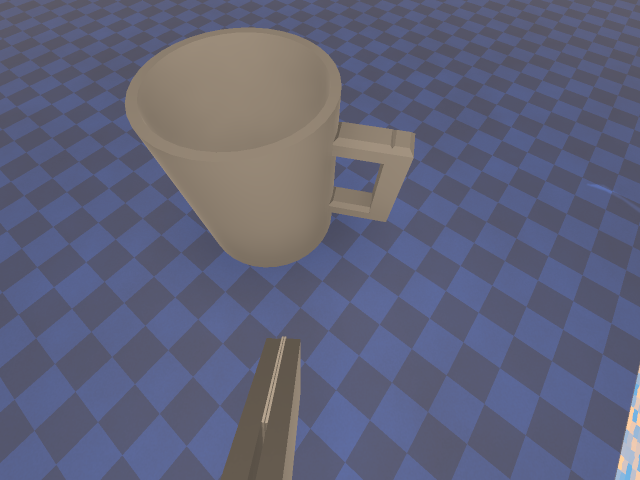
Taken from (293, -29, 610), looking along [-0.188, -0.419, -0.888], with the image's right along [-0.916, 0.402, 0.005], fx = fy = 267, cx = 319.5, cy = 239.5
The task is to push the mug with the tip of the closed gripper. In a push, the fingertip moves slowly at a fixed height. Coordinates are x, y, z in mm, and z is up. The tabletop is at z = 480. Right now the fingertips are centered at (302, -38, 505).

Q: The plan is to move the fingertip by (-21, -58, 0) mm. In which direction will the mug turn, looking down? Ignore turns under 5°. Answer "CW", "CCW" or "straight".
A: straight

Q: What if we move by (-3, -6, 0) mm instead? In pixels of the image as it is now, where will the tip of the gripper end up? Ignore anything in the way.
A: (286, 341)

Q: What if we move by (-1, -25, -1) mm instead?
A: (266, 299)

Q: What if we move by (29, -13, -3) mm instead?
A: (198, 361)

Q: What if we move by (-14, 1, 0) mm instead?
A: (320, 348)
